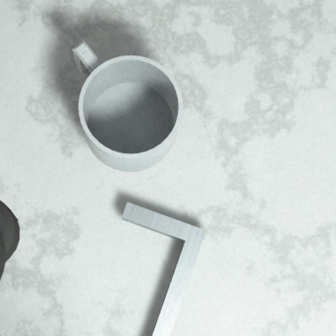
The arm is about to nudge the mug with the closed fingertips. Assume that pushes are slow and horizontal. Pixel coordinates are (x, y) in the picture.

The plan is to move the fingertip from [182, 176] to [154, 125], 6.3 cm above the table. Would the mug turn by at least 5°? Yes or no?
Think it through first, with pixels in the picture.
In the picture, it goes mostly up.
The center of mass is at [126, 112].
The push's line passes right of the center of mass.
Pushing up, right of the center of mass, turns it counterclockwise.
Answer: Yes
